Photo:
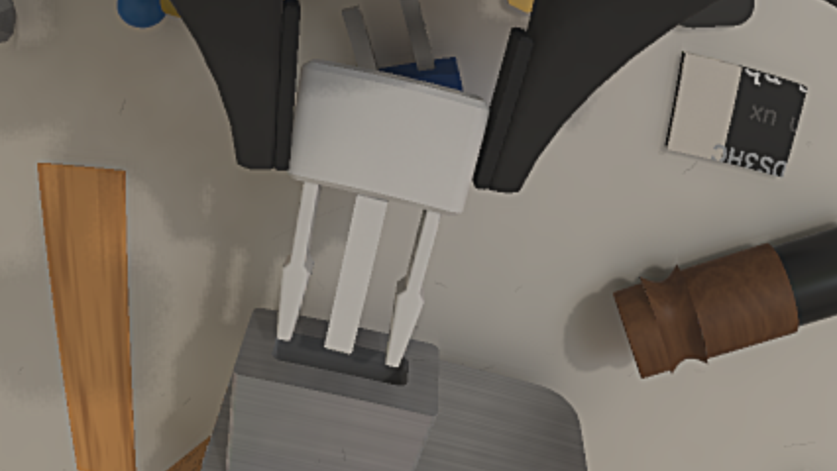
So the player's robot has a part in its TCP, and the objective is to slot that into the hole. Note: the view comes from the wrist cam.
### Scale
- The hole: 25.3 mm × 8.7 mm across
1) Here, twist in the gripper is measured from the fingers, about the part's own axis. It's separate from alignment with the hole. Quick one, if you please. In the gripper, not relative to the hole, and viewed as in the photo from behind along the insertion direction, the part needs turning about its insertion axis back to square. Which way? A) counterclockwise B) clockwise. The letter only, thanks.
A

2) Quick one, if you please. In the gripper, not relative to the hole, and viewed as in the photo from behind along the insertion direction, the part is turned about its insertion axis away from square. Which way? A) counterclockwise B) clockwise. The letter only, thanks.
B

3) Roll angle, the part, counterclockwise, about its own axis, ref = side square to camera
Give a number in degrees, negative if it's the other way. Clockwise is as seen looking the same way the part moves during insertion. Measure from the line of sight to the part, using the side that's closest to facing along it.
0

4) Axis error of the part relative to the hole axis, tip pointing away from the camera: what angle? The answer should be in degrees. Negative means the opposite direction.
-12

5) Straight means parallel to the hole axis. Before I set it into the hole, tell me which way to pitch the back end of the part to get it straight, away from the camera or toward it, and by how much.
Toward the camera by 12°

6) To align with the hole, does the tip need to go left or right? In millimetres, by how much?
Right, 1.0 mm

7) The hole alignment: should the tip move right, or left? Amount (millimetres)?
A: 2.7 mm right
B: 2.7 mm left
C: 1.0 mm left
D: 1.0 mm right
D

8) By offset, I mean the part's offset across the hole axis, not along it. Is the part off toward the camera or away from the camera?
toward the camera

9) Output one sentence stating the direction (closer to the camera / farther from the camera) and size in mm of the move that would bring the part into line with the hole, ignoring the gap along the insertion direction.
Move it 3.5 mm farther from the camera.

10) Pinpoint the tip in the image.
[339, 343]

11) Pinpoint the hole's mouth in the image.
[341, 357]

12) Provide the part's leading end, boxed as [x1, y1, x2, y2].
[276, 320, 399, 367]

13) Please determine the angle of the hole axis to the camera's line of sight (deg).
50°

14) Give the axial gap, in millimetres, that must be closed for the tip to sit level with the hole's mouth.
6.1 mm

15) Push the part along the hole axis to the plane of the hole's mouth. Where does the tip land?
[333, 368]
